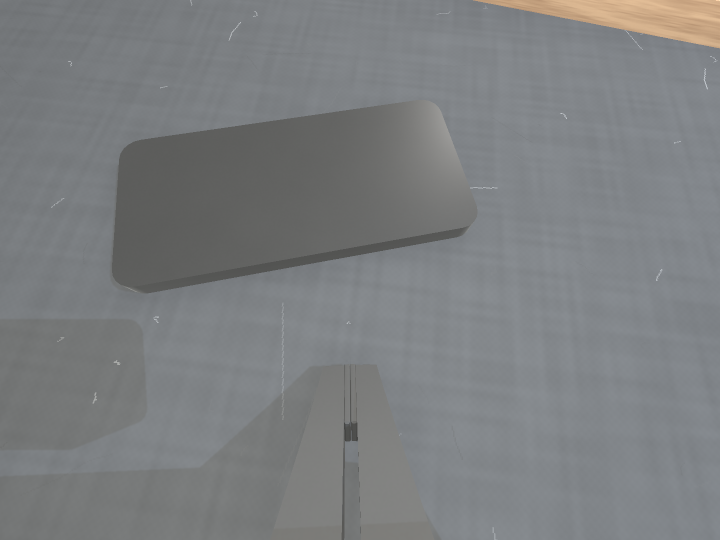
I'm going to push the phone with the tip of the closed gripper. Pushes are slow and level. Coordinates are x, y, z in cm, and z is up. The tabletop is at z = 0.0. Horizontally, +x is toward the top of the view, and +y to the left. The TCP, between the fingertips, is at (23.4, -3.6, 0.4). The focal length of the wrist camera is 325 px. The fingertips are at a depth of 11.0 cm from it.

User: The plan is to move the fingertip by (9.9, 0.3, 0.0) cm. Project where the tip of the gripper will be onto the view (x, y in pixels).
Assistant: (346, 138)

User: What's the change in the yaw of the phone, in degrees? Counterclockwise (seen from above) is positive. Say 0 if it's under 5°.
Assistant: 36

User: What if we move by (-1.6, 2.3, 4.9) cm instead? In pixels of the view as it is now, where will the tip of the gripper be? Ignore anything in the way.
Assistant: (214, 452)
